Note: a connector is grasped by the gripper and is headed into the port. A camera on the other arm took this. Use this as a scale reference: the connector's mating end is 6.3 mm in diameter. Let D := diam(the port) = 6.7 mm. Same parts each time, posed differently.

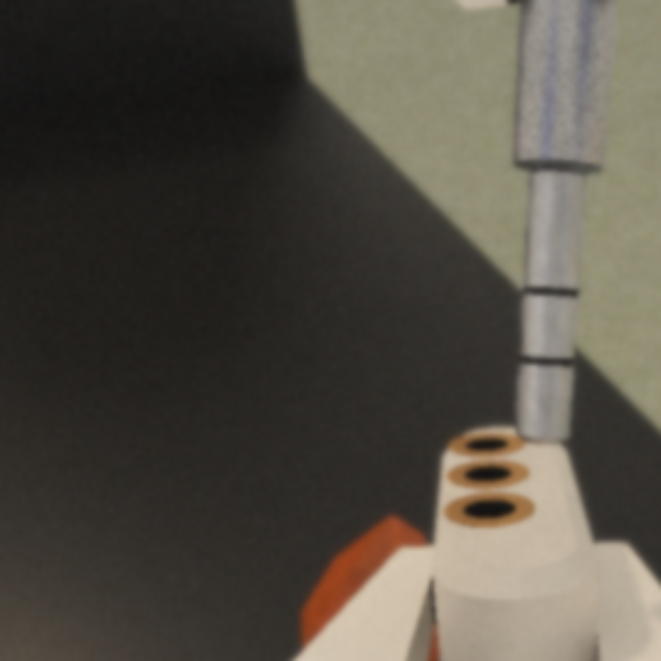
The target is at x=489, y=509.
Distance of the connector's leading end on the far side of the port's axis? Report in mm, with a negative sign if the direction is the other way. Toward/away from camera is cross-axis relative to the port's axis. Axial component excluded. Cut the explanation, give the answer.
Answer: -1

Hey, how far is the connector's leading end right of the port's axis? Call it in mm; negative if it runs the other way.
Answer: 7
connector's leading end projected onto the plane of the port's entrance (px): x=543, y=511
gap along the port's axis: 9 mm

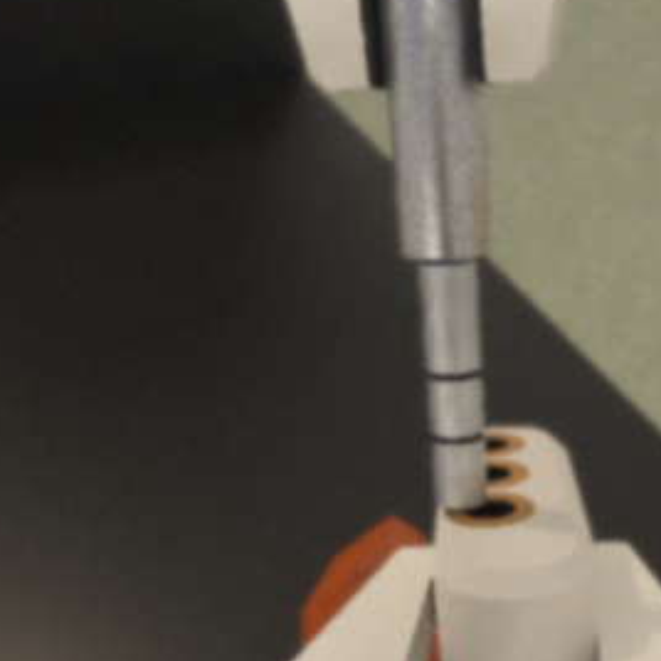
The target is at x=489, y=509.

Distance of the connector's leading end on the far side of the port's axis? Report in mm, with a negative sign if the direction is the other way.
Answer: 1

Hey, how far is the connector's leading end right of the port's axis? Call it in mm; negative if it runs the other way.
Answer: -3
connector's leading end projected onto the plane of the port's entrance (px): x=461, y=507
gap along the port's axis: 0 mm

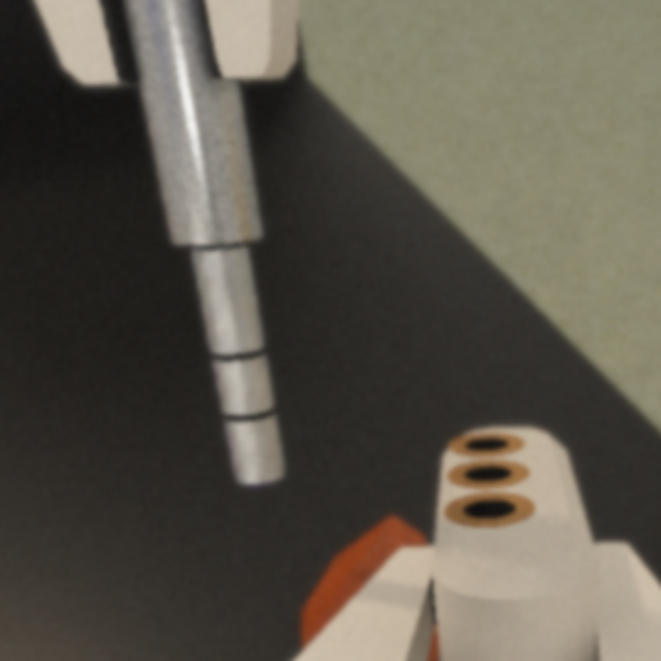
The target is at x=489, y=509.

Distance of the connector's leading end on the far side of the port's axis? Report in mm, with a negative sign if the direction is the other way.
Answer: 13

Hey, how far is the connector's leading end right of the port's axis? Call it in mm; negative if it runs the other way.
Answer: -28
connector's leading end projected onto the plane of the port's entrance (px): x=264, y=493
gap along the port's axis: 2 mm

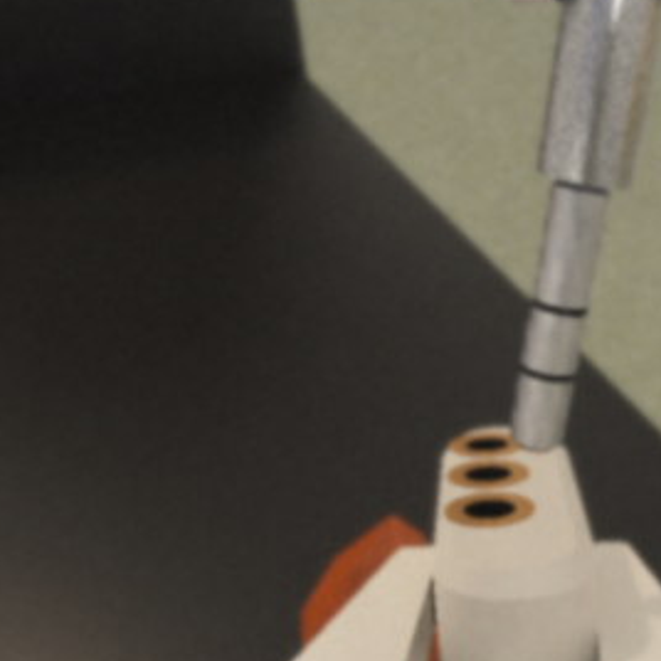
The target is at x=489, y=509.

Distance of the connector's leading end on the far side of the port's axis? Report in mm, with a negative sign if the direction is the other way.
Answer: 1

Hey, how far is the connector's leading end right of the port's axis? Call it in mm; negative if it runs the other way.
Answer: 6
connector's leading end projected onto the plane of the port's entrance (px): x=535, y=505
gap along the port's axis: 8 mm

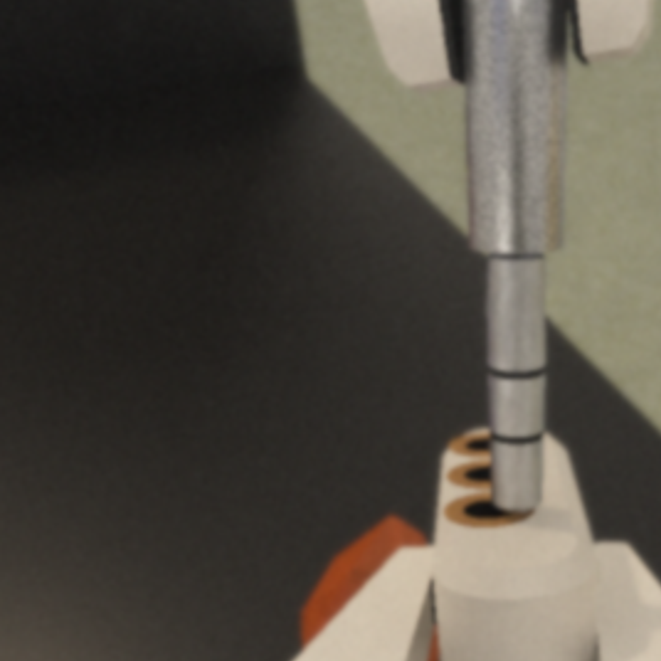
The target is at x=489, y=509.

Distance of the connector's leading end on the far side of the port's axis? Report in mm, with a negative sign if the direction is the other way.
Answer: -2

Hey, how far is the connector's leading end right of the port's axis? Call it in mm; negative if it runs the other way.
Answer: 3
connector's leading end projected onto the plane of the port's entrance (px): x=517, y=513
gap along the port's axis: 1 mm

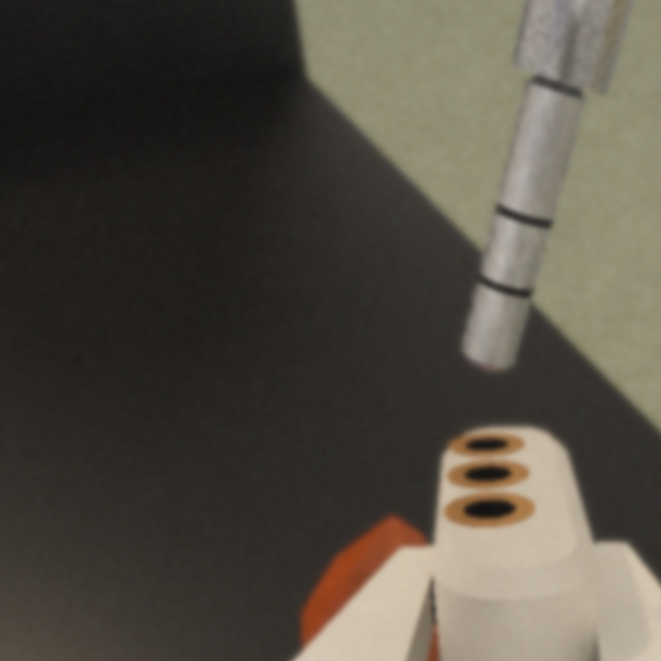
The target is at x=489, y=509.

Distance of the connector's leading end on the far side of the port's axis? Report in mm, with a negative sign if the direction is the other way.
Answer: 2

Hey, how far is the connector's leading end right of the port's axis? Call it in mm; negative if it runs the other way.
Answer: 0
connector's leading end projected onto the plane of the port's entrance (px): x=492, y=503
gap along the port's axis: 18 mm

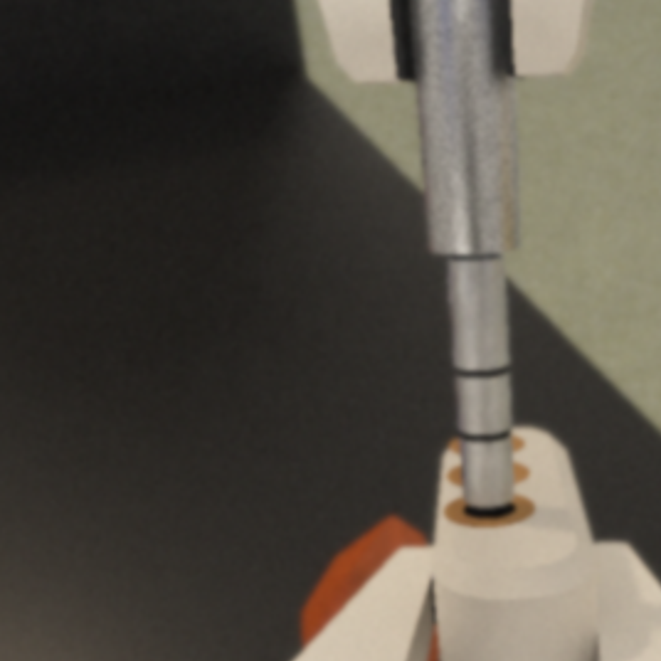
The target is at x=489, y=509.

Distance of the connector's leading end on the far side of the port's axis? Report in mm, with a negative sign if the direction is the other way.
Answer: 0

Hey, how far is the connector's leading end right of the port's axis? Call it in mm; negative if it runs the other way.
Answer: 0
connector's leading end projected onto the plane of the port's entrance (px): x=489, y=509
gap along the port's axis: 1 mm

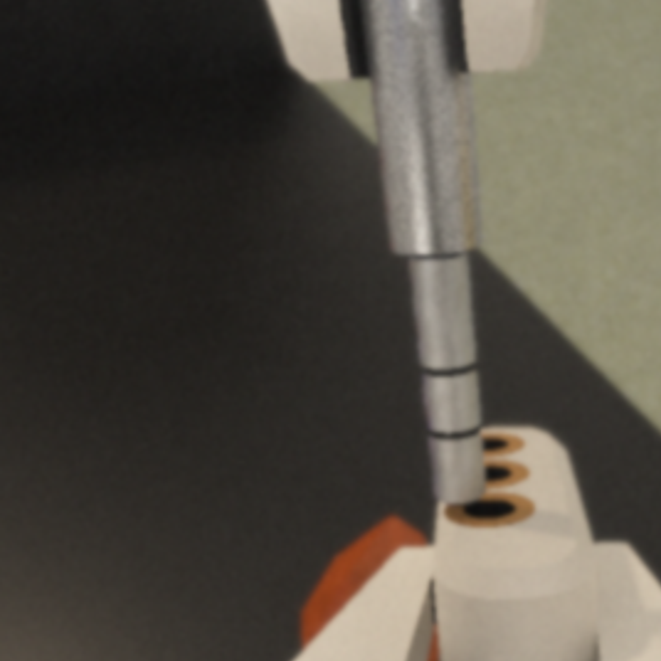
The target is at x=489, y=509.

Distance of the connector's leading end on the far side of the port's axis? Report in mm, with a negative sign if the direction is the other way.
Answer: 1

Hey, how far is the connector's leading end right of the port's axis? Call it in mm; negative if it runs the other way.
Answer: -3
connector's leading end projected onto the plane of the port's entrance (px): x=461, y=507
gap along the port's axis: 1 mm
